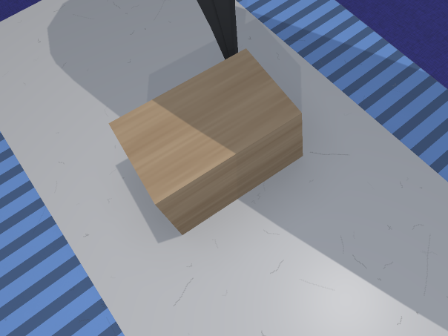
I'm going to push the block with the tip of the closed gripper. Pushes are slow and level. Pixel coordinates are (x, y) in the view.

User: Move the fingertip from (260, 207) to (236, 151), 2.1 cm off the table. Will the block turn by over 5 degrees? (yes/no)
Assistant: yes

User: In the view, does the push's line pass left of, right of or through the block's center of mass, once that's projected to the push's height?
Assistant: Right of it
